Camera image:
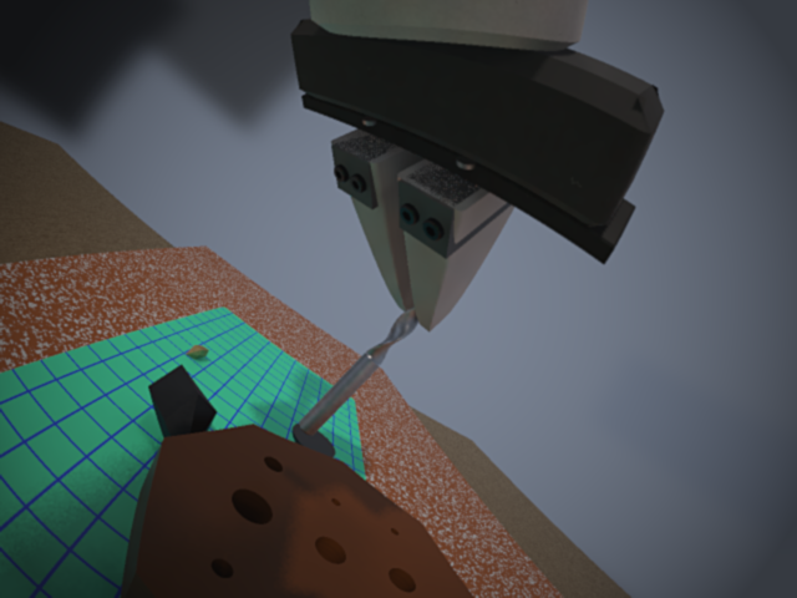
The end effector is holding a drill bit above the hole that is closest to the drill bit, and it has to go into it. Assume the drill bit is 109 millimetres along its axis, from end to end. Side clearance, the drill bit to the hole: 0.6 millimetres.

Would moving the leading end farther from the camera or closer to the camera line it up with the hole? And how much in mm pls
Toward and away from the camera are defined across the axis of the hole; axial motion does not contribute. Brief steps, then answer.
Leading end at x=304, y=429, hole at x=273, y=464
Gap along the axis ≈ 24.0 mm
Pushed straight in, it lands at x=280, y=462
Its miss has a component of 5.9 px farther from the camera
Scale that way ≈ 1.02 px/mm
Offset = 5.9 / 1.02 = 5.8 mm
Answer: Closer, 5.8 mm
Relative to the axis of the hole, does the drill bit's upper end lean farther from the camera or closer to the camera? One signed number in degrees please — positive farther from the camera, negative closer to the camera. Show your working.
If it were straight, the drill bit would be seen about 65° from end-on
It's seen about 70° from end-on
Its upper end leans 70 - 65 = 5° farther from the camera, so its leading end points closer to the camera
Answer: +5
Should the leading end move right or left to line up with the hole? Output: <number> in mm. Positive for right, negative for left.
-2.4
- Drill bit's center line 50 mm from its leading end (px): x=375, y=356
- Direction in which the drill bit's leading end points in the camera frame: [-0.68, 0.72, -0.12]
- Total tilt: 8 degrees
